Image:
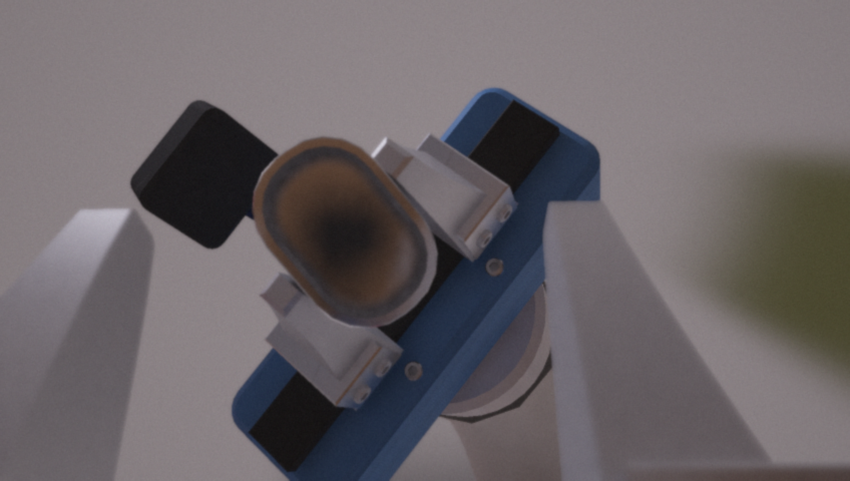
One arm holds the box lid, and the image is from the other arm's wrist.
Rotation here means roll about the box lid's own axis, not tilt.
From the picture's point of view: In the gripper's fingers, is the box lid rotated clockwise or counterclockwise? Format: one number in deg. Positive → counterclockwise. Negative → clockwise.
-12

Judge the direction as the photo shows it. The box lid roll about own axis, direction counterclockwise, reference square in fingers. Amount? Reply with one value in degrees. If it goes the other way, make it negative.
-12
